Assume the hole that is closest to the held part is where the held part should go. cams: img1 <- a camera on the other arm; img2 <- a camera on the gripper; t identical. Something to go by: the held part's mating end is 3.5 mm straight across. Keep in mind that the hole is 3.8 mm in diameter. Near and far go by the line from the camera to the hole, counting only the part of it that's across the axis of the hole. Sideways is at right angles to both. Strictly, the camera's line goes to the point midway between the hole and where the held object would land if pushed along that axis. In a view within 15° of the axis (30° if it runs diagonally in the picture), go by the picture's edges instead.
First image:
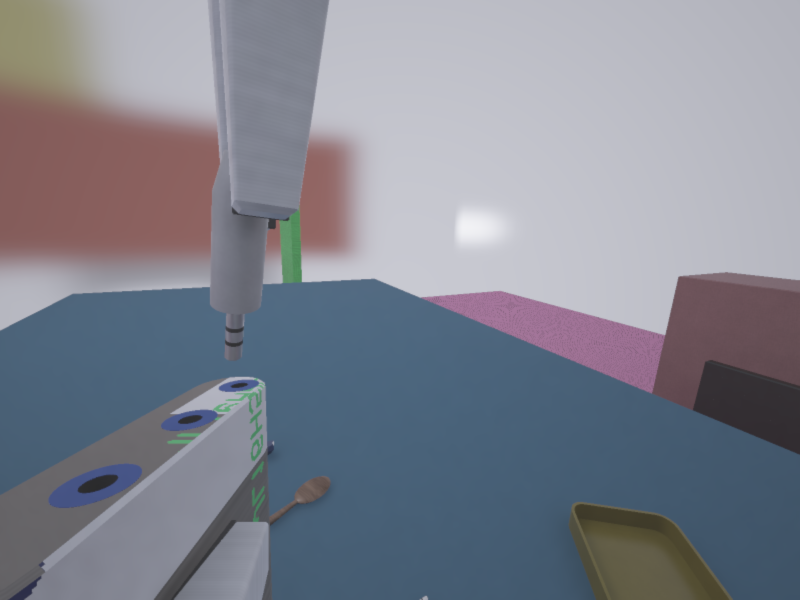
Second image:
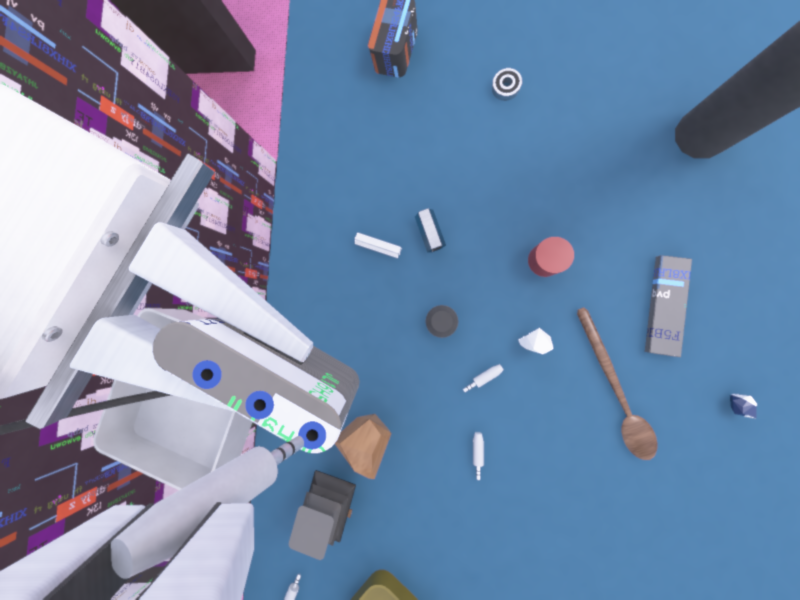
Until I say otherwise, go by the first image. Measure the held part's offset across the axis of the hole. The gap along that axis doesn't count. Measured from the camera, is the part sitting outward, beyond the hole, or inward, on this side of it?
Inward
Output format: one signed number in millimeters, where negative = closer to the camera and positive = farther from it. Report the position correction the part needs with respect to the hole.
1.7
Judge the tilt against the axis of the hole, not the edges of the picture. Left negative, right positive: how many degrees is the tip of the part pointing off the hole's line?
-4°
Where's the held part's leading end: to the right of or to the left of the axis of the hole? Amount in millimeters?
1.0 mm left
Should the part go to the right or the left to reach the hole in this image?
The right
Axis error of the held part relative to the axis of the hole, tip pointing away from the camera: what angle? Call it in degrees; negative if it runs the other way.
23
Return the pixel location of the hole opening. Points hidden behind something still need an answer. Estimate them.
(239, 385)
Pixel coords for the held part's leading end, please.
(233, 357)
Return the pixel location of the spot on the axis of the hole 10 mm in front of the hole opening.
(237, 343)
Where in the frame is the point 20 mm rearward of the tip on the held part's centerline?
(237, 276)
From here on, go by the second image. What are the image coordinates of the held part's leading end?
(300, 441)
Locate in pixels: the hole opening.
(312, 435)
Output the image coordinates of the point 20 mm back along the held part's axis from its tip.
(241, 479)
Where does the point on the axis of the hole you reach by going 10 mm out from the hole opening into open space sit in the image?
(303, 450)
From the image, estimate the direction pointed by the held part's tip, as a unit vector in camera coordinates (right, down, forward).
[0.38, -0.04, 0.92]
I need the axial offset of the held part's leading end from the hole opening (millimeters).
7.0
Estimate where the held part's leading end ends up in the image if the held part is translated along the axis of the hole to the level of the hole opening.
(306, 431)
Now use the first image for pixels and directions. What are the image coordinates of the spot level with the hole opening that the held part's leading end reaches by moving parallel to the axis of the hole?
(234, 388)
